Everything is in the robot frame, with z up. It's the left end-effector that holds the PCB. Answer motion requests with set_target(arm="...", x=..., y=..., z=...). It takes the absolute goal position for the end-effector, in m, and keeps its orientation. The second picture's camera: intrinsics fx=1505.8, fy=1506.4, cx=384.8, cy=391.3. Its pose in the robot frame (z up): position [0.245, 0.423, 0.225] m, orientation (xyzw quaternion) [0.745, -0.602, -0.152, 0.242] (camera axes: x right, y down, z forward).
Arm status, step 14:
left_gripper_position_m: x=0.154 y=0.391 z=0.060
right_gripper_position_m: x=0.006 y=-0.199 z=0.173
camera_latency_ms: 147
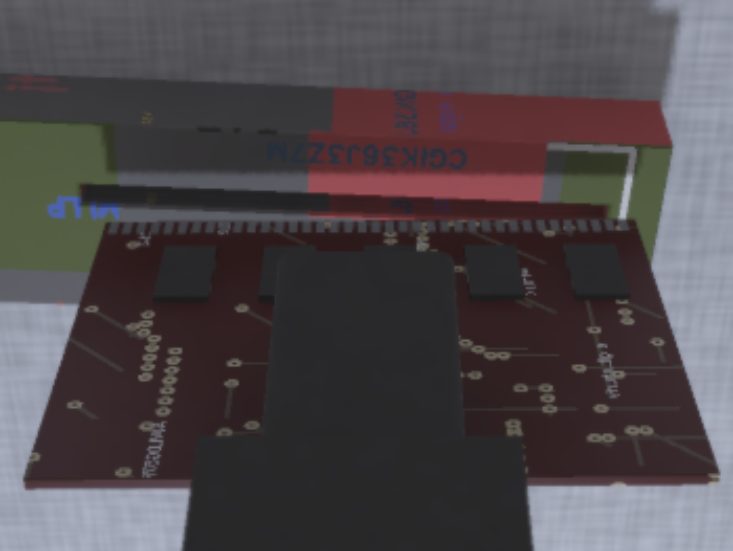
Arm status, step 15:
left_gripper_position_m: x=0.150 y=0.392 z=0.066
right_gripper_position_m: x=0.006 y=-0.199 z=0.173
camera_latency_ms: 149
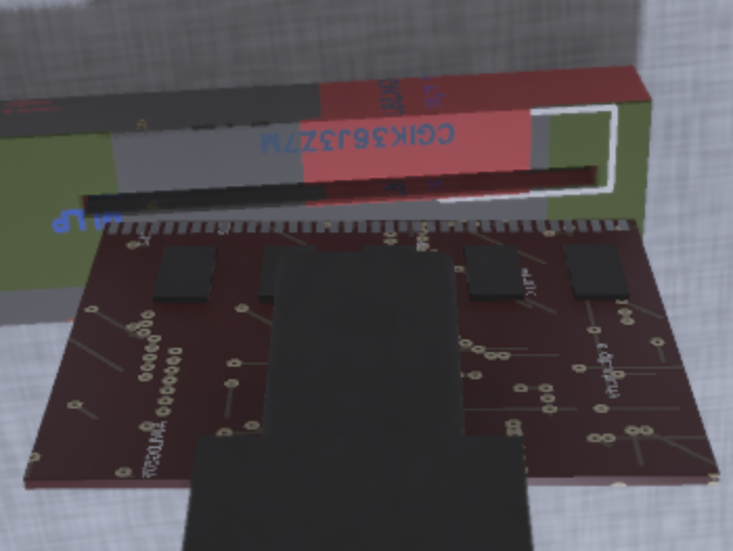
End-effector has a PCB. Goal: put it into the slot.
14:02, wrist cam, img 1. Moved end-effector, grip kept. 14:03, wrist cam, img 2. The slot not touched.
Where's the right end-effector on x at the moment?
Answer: 0.006
